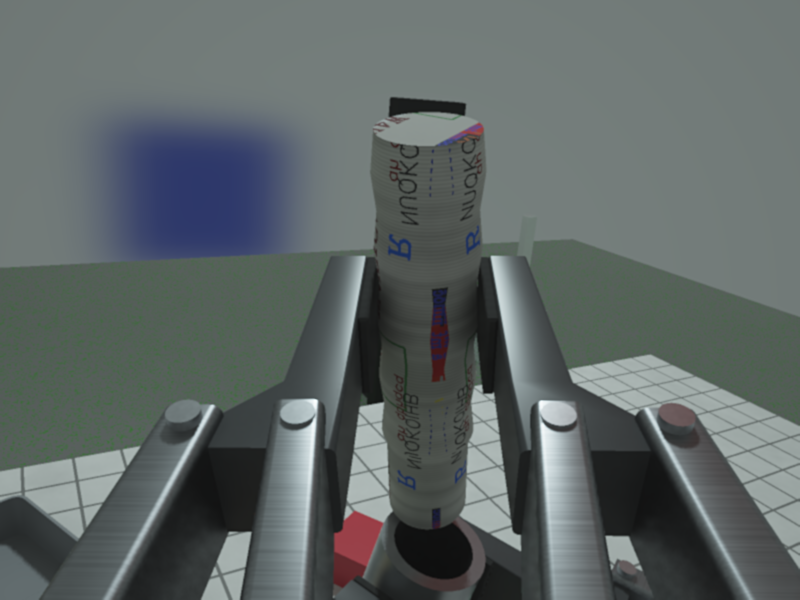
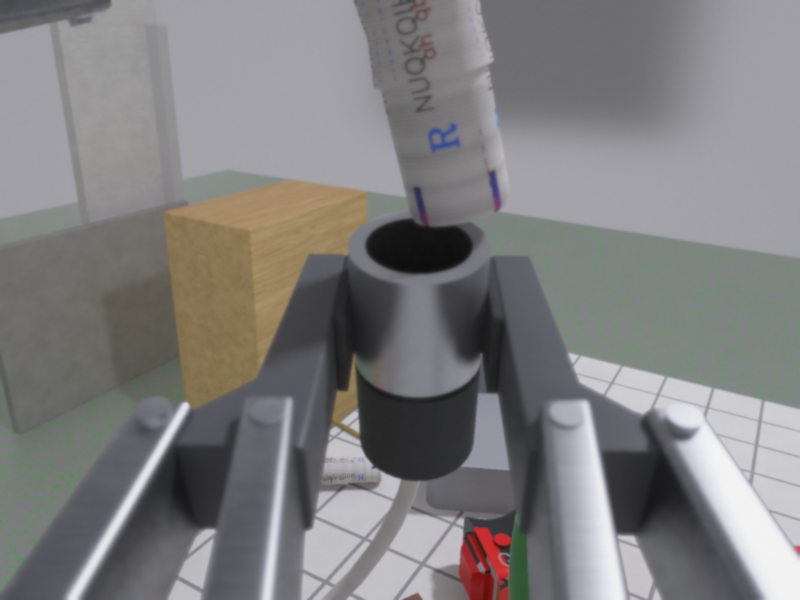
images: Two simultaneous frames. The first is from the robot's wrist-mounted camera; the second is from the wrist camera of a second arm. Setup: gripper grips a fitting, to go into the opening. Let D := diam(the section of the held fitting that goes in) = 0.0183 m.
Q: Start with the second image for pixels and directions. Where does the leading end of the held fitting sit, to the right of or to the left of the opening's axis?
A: Right
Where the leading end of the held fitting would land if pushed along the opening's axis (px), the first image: (423, 508)
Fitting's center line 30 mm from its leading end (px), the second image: (425, 35)
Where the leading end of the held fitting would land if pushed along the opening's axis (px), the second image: (460, 223)
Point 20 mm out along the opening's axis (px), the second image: (420, 135)
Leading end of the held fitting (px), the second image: (461, 208)
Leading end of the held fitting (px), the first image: (427, 499)
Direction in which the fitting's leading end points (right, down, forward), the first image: [0.01, 0.85, 0.52]
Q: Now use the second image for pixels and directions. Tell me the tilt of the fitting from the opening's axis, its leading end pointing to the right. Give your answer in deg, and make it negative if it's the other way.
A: +14
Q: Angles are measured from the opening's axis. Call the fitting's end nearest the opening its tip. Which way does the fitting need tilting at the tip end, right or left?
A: Left
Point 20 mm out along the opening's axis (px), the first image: (461, 480)
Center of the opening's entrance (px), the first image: (433, 544)
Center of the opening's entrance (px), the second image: (419, 244)
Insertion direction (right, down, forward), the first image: [-0.29, 0.85, 0.43]
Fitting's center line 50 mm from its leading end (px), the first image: (427, 327)
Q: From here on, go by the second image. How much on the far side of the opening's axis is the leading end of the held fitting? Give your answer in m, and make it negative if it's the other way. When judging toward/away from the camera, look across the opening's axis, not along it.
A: +0.0078
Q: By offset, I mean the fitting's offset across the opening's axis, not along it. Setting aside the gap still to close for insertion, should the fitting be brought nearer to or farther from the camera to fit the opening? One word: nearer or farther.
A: nearer
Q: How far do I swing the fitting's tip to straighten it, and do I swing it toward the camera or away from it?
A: 12°, away from the camera
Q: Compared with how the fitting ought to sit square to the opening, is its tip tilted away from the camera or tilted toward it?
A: Toward it
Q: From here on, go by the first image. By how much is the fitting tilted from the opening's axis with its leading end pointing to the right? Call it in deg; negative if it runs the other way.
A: +15
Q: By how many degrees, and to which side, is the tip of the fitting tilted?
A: 15° to the right
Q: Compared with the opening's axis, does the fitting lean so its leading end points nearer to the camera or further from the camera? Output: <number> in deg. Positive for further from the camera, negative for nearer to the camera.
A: +10
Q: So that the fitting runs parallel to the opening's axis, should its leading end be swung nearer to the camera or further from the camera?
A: Nearer
